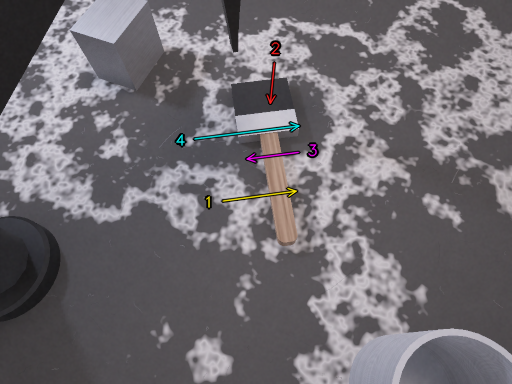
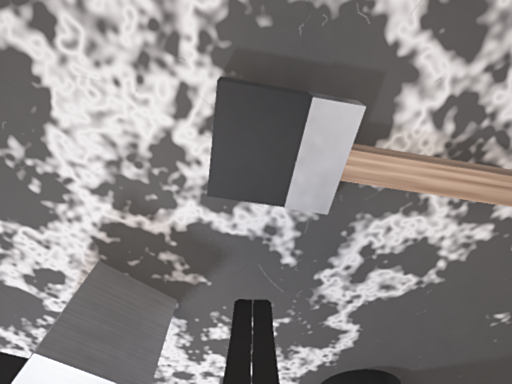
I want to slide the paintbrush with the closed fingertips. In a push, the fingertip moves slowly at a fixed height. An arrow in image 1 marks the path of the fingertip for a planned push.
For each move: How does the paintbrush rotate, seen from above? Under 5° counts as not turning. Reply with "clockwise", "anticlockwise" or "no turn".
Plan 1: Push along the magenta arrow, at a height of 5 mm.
clockwise
